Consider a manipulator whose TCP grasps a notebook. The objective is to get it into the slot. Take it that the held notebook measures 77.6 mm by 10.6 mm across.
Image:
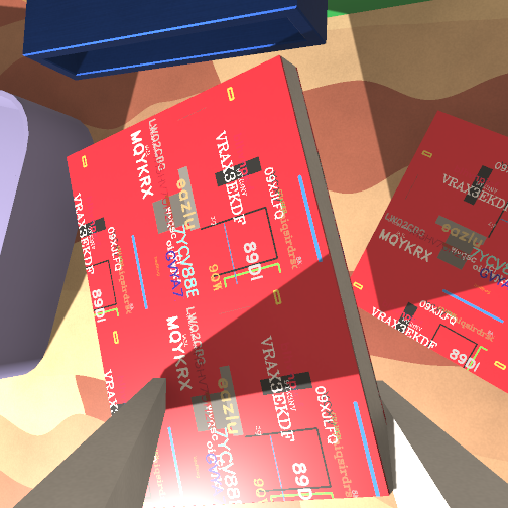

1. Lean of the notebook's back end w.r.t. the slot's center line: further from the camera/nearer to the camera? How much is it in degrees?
8° nearer

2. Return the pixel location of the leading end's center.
(172, 115)

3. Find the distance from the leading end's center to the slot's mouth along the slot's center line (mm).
19

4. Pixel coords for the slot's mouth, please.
(165, 50)

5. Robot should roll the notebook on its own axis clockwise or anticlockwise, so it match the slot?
clockwise

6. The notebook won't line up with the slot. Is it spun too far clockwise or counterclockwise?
It's spun 4° too far counterclockwise.

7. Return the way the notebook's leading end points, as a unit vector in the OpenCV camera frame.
[-0.22, -0.96, 0.16]

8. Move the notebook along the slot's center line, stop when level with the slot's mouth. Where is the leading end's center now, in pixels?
(175, 54)

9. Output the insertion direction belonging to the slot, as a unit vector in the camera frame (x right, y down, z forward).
[0.04, -1.00, 0.08]

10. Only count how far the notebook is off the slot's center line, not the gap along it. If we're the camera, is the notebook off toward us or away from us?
away from us

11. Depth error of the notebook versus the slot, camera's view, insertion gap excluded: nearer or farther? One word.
farther

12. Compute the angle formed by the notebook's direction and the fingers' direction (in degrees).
69

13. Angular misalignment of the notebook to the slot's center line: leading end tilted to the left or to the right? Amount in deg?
14° left

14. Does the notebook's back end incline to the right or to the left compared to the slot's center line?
Right

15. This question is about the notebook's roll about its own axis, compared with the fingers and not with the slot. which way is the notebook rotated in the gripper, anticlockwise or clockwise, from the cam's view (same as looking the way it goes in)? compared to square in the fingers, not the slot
anticlockwise

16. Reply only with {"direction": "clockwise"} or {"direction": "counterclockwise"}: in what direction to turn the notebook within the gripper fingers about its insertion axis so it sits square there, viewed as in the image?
{"direction": "clockwise"}

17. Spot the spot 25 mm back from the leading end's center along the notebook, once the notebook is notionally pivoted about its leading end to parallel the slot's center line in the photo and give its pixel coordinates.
(167, 200)
